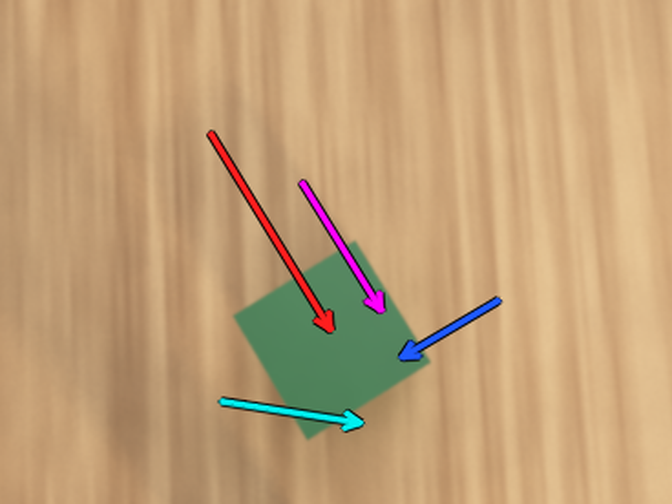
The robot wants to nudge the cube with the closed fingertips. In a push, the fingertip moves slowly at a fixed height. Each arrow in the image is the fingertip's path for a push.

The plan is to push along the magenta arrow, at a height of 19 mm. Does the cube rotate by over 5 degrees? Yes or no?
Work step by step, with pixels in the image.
The push goes from (302, 183) to (381, 309).
In the image, it goes mostly down.
The center of mass is at (336, 338).
The push's line passes right of the center of mass.
Pushing down, right of the center of mass, turns it clockwise.
Answer: Yes
